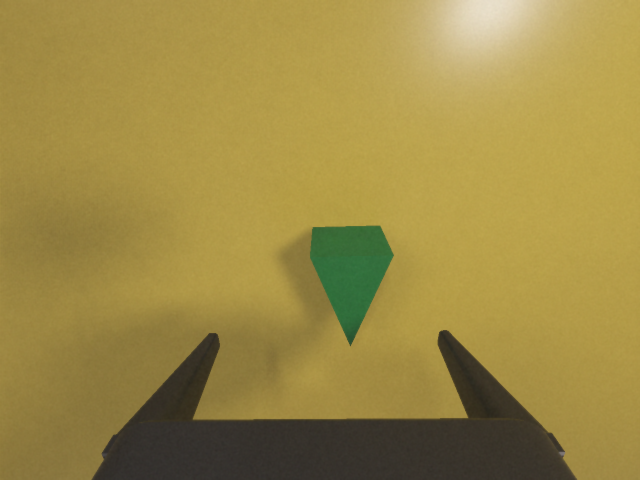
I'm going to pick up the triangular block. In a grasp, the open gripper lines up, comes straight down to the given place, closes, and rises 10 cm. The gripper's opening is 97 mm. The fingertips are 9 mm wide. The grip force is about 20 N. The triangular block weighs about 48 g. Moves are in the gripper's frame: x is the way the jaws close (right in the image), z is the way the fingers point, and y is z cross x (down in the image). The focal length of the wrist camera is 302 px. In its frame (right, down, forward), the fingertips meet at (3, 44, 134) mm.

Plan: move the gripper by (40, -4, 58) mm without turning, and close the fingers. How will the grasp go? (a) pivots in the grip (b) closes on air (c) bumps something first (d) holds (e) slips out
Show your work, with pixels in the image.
Open fingertips: (313, 265) and (473, 262)
Their height above the table: 16 mm
Way in: clear.
The fingers overlap it by 25 mm from their tips.
Width at the pads: 32 mm
Once gripped, the pads press on it about 20° from head-on.
Weight: about 48 g
Center of mass: (348, 270), 1 mm horizontally from the middle of where it's gripped
The pads can hold that.
Answer: d
